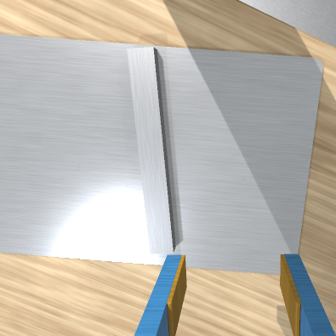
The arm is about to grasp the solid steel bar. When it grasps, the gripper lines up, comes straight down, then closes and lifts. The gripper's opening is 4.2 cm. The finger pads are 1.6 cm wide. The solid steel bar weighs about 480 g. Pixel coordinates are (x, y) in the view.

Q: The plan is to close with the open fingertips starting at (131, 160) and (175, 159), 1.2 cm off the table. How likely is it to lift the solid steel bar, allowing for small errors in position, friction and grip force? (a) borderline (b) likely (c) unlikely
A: a
